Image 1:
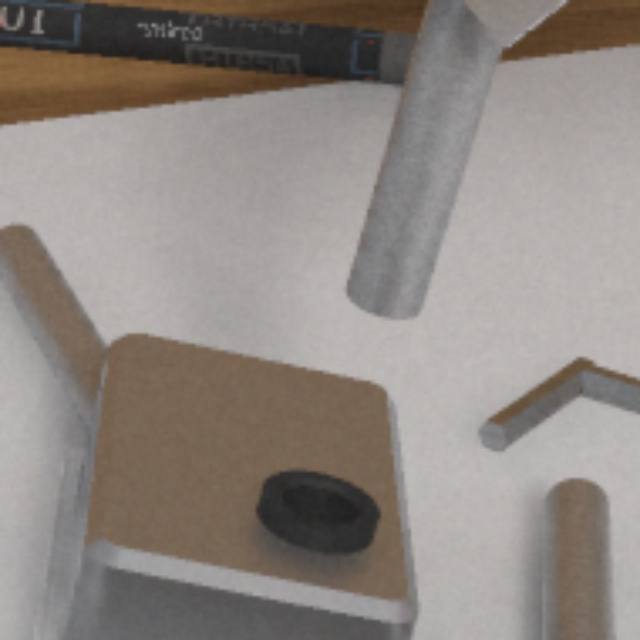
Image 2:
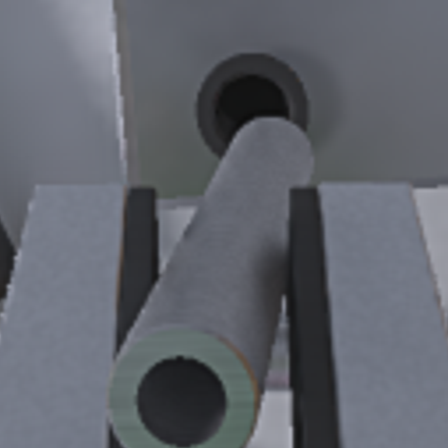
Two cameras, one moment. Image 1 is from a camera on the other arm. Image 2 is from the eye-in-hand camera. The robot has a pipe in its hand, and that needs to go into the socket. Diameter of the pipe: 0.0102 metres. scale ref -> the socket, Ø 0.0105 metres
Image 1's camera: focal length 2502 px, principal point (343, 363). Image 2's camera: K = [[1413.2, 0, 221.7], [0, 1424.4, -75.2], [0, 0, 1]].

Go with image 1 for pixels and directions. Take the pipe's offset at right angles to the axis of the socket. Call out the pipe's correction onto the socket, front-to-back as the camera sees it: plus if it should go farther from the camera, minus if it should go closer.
-1.6 mm
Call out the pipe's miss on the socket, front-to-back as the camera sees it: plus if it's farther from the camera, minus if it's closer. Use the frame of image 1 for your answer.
+1.6 mm
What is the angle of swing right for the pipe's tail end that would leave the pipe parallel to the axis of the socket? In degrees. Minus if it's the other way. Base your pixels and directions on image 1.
-1
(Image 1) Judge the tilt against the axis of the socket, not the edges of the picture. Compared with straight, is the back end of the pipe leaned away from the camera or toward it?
Toward the camera
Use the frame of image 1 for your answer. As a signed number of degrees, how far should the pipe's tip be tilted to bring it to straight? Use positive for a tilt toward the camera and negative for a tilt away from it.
+6°
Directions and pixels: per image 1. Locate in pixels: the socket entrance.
(321, 500)
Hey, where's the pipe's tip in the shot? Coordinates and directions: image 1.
(384, 298)
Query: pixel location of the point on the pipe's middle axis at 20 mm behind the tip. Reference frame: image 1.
(424, 161)
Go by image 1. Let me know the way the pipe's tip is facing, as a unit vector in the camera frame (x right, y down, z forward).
[-0.24, 0.83, 0.50]
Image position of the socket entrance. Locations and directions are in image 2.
(252, 112)
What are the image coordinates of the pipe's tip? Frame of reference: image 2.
(271, 159)
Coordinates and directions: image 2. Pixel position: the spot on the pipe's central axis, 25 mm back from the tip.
(253, 207)
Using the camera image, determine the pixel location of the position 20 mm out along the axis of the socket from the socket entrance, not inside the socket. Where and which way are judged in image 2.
(256, 137)
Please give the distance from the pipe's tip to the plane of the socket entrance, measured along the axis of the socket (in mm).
29.6
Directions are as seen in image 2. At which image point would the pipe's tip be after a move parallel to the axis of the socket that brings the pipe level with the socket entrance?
(263, 118)
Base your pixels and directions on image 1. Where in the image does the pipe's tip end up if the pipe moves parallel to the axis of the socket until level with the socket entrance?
(328, 496)
